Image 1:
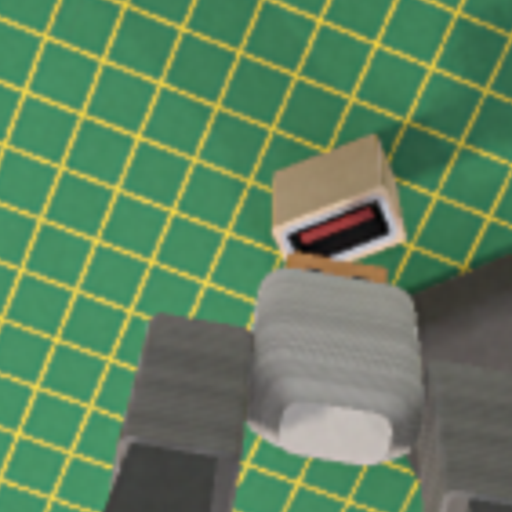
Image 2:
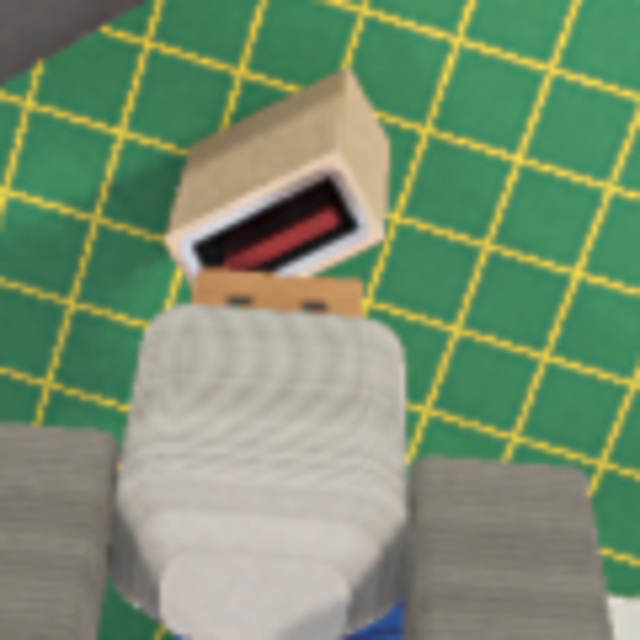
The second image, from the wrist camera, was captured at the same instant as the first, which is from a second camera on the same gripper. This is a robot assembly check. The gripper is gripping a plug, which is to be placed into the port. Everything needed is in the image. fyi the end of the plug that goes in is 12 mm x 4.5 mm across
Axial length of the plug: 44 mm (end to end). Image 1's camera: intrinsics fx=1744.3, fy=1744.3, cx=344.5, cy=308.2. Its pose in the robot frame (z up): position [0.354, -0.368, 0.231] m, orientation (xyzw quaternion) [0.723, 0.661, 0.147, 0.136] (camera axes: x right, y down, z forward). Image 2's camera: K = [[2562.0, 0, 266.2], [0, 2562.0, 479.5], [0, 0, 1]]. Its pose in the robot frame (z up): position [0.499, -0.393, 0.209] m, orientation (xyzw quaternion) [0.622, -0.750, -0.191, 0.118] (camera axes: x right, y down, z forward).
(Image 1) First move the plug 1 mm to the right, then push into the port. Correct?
No. Roll the plug 32° anticlockwise, as seen from its rear end. Then make that move, and guide it straight in.
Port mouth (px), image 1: [339, 234]
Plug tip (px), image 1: [334, 276]
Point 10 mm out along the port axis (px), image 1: [341, 262]
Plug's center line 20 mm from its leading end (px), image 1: [334, 339]
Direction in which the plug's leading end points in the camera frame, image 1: [-0.01, -0.37, 0.93]
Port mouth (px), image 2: [274, 237]
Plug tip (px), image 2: [277, 301]
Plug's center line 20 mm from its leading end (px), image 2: [268, 421]
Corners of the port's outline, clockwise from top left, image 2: [187, 244], [331, 173], [362, 230], [219, 299]
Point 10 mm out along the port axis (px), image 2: [266, 284]
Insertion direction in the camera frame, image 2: [0.06, -0.43, 0.90]
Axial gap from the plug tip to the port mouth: 14 mm
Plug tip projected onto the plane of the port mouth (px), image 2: [287, 234]
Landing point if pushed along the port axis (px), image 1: [331, 235]
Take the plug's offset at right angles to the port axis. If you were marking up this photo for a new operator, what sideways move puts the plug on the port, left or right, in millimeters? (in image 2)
Left, 1 mm
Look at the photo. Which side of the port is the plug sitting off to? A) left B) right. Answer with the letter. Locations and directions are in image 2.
B
